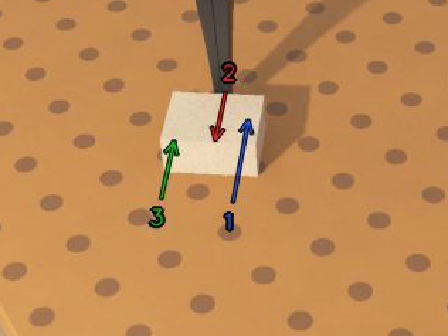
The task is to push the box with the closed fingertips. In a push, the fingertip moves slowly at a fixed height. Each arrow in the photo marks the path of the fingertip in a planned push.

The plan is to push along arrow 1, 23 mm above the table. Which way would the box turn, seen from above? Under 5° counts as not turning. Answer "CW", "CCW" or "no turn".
CCW

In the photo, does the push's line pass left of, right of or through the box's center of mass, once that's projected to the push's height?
Right of it

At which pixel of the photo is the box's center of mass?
(214, 133)

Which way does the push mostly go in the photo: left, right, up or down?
up

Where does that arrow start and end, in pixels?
From (233, 201) to (248, 120)
